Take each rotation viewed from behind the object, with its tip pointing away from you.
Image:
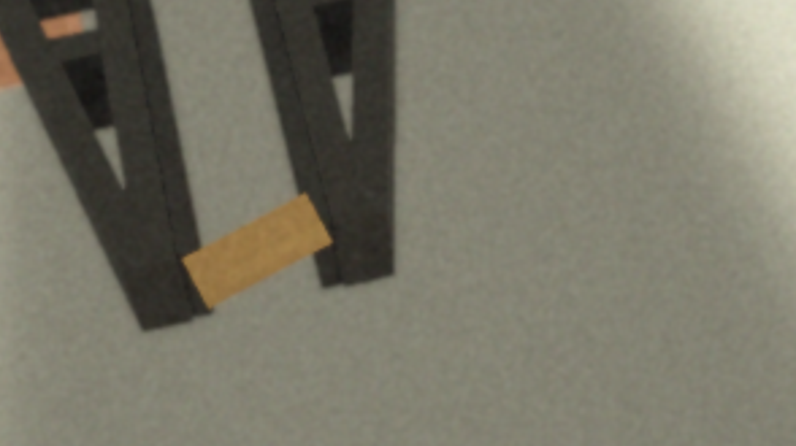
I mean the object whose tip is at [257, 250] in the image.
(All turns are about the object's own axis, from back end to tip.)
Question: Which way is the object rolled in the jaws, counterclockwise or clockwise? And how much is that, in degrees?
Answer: Clockwise, 16 degrees
